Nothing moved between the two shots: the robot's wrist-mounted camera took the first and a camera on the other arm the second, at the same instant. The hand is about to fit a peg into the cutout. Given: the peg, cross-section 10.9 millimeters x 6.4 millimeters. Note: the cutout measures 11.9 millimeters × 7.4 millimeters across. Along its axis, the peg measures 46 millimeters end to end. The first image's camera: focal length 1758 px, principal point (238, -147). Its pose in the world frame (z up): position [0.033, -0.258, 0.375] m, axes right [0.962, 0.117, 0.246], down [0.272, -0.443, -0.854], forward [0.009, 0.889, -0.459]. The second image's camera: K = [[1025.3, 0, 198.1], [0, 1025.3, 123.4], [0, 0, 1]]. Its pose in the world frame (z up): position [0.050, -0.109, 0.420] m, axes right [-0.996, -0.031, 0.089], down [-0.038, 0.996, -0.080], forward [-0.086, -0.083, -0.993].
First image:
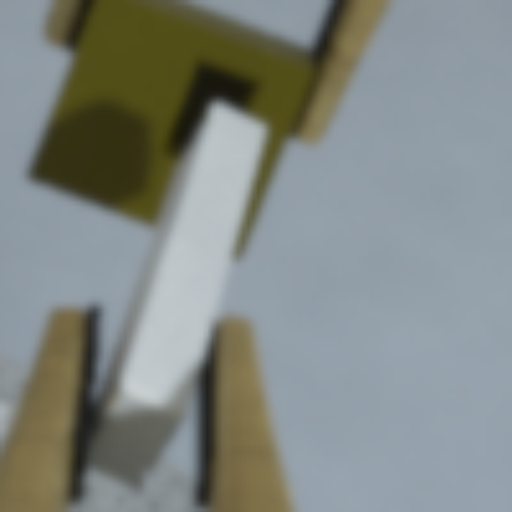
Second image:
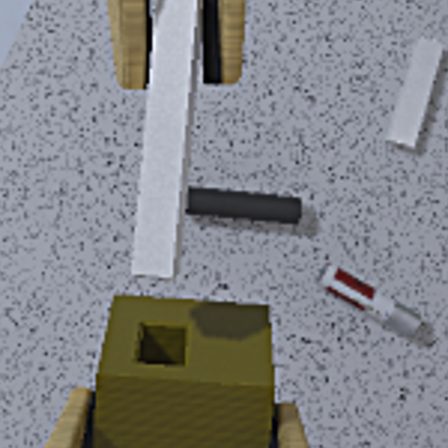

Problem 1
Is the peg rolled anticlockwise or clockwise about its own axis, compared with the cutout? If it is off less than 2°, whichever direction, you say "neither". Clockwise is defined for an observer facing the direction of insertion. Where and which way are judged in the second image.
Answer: Clockwise
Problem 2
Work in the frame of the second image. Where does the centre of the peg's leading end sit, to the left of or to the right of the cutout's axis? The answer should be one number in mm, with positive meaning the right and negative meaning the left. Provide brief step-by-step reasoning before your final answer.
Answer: Tip at (155, 276), cutout at (163, 342)
Gap along the axis ≈ 11.7 mm
Pushed straight in, it lands at (152, 340)
Its miss has a component of 11.2 px to the left
Scale that way ≈ 6.2 px/mm
Offset = 11.2 / 6.2 = 1.8 mm
Answer: -1.8
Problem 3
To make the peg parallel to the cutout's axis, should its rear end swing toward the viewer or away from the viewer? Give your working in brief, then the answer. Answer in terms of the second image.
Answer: If it were straight, the peg would be seen about 62° from end-on
It's seen about 86° from end-on
Its rear end leans 86 - 62 = 24° away from the viewer, so its tip points toward the viewer
Answer: Toward
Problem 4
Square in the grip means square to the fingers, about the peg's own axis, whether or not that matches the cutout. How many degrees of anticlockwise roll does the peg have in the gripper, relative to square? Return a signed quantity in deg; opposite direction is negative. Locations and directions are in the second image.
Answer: -21
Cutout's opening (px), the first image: (208, 119)
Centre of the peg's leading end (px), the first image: (221, 147)
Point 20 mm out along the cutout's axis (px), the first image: (205, 156)
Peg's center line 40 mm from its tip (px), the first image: (143, 395)
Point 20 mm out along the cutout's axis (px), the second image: (170, 230)
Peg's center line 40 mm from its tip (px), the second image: (178, 26)
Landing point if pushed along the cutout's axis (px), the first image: (222, 126)
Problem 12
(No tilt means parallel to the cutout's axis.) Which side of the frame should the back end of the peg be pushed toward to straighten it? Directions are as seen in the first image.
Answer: Right
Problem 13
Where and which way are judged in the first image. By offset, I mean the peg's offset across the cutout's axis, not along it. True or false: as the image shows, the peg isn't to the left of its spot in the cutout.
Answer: True
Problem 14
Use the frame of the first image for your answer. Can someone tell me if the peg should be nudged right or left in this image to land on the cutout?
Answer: It should be nudged left.
